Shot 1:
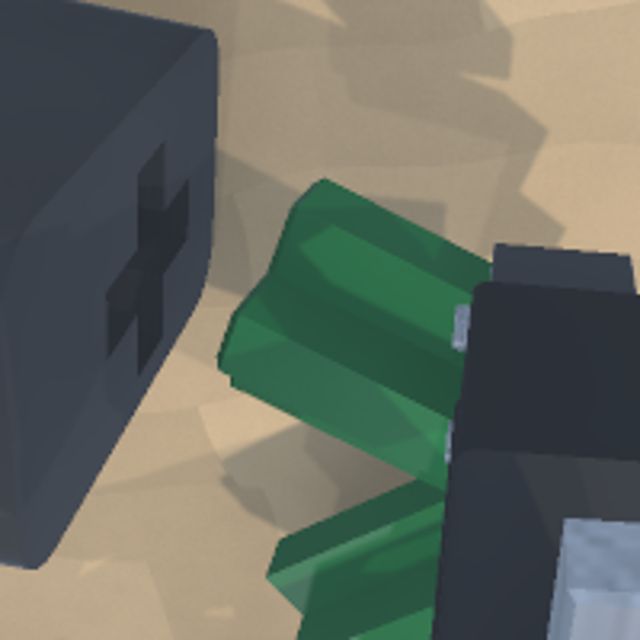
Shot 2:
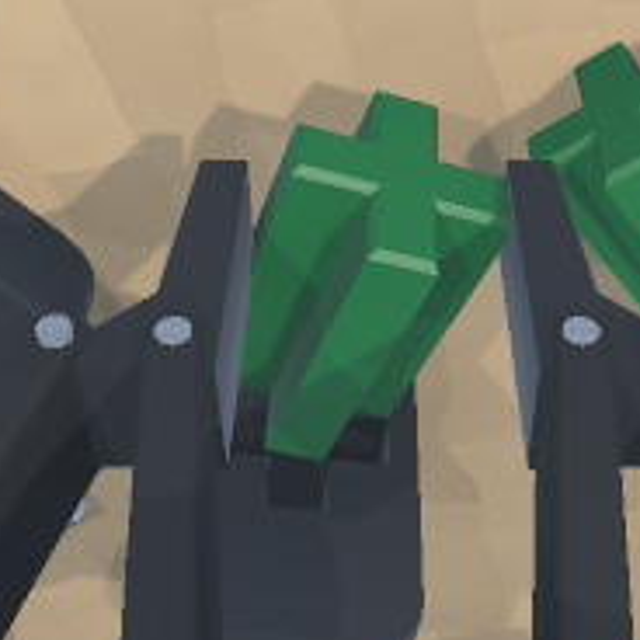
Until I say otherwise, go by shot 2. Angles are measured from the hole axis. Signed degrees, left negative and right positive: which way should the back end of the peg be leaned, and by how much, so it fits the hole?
-13°
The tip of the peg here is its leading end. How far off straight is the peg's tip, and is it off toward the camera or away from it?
8°, away from the camera
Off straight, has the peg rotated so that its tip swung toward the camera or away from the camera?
Away from the camera
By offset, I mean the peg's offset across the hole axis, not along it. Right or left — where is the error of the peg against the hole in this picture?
Left
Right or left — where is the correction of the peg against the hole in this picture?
Right
